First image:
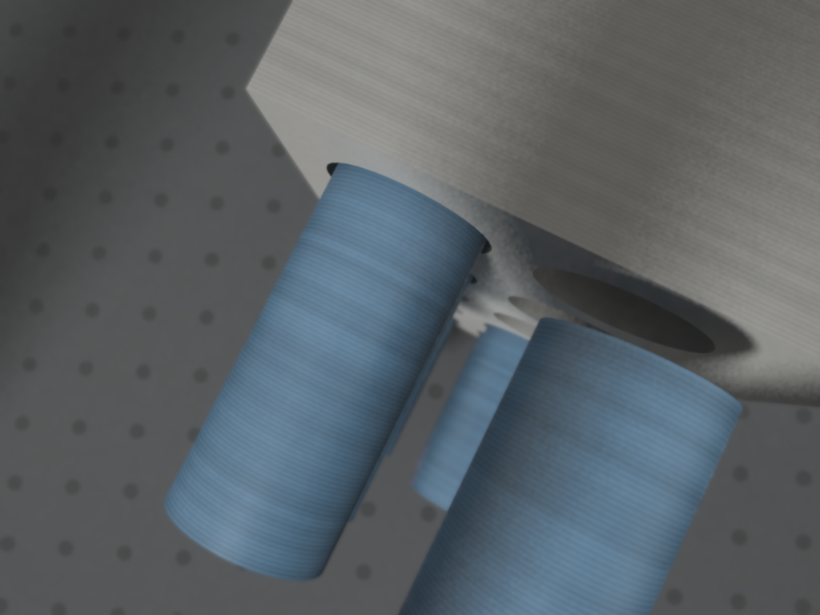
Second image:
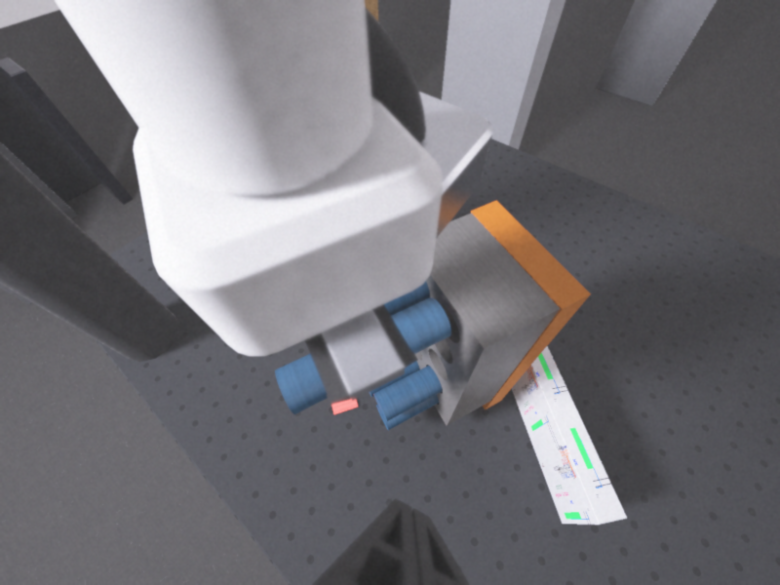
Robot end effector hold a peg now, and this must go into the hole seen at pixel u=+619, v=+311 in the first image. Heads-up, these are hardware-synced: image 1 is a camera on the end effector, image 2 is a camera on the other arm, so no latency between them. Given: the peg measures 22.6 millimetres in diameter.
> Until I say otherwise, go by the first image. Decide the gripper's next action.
Shift the peg 0.0042 m left and 0.0143 m farther from the camera. Then push it straight in.
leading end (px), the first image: (634, 363)
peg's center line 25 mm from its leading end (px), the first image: (536, 574)
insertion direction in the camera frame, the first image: [0.44, -0.89, 0.07]
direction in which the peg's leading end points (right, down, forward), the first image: [0.44, -0.89, 0.07]
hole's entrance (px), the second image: (447, 323)
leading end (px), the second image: (439, 317)
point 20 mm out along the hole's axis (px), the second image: (416, 338)
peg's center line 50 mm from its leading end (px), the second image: (352, 359)
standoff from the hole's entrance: 0.0076 m
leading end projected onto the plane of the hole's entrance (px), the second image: (451, 311)
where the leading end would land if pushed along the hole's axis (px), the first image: (663, 302)
